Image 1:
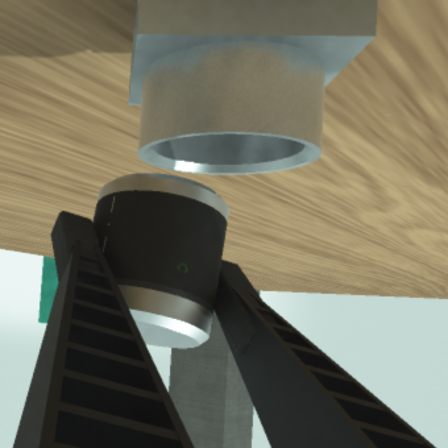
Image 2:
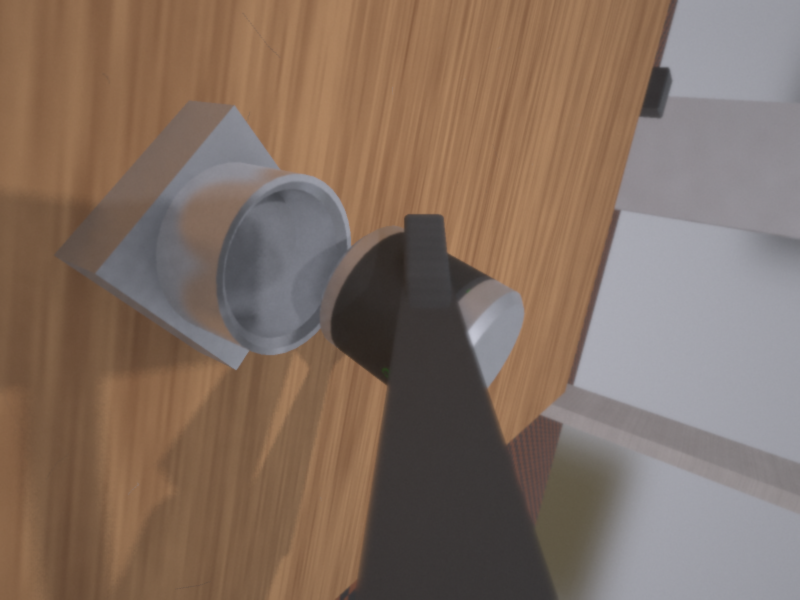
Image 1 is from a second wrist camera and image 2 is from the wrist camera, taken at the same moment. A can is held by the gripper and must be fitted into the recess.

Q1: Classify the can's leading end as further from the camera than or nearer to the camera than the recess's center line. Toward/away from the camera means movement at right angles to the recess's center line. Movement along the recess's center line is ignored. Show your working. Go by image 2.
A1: Image 2: leading end at (364, 283), recess at (293, 267)
Image 1: leading end at (163, 197), recess at (225, 156)
Let g be the gap along the axis, d the offset away from image 2's camera, and s the offset downward in image 2
s ≈ -1.4 mm
In image 2 it looks 18.0 mm out along the axis: 0.74 g + 0.67 d + 0.01 s = 18.0
In image 1 it looks -15.0 mm across the axis (right is positive): -0.97 d - 0.23 s = -15.0
Solving: g = 10.0 mm, d = 15.8 mm
So: Further
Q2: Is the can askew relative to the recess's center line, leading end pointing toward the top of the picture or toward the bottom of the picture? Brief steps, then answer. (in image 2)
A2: Leading end at (364, 283)
30 mm back along its center line: (459, 345)
If it were straight, that would be at (470, 316)
The difference has a component of 31.6 px toward the bottom of the picture
At about 4.43 px/mm, that's 31.6 / 4.43 = 7.1 mm
Its rear end leans asin(7.1 / 30) = 14° that way, so its leading end points toward the top of the picture
So: Up
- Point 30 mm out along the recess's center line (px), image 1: (218, 274)
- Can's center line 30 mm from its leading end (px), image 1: (143, 305)
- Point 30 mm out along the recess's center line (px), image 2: (398, 300)
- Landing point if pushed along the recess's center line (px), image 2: (334, 274)
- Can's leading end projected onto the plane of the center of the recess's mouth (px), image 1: (165, 160)
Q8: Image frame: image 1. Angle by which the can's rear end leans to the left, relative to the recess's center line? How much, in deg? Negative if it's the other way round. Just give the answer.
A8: 6
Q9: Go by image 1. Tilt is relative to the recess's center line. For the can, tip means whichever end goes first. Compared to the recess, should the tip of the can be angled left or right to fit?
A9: Left.
